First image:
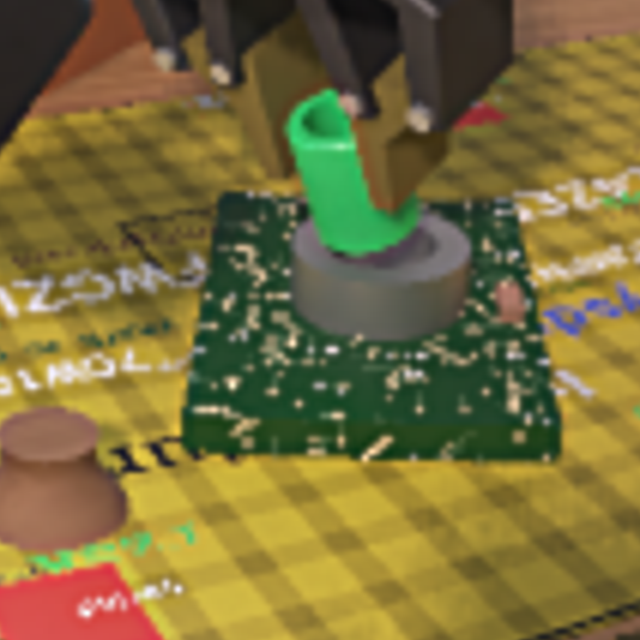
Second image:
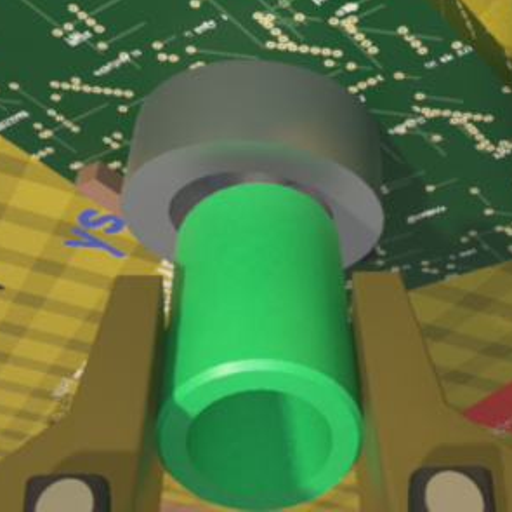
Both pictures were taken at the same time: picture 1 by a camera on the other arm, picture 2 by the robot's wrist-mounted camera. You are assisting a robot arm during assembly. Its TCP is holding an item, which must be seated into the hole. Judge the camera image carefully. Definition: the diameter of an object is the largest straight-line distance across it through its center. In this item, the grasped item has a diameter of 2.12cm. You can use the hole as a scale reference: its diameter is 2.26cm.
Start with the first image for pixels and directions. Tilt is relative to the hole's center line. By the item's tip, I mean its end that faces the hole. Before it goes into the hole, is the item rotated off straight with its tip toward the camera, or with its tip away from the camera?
It's rotated with its tip away from the camera.

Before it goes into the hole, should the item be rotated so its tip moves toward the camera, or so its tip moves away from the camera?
It should be rotated so its tip moves toward the camera.

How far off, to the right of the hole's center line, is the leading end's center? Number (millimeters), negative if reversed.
-2.8

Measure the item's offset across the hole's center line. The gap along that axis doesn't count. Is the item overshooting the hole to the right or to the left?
left

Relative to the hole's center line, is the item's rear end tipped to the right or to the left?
Left

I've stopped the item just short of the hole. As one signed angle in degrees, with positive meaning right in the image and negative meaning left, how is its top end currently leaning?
-14°

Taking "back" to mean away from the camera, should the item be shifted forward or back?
back

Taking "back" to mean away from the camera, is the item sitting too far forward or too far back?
too far forward
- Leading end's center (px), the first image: [368, 219]
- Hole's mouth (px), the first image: [381, 243]
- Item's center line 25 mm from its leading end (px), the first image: [341, 118]
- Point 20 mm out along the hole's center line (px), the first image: [386, 152]
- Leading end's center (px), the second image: [257, 250]
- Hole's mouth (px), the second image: [250, 218]
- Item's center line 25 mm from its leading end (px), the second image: [259, 435]
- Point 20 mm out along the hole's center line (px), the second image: [238, 376]
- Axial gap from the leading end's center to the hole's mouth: 5.9 mm
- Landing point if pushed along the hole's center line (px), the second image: [260, 207]
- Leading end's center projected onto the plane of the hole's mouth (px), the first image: [367, 245]
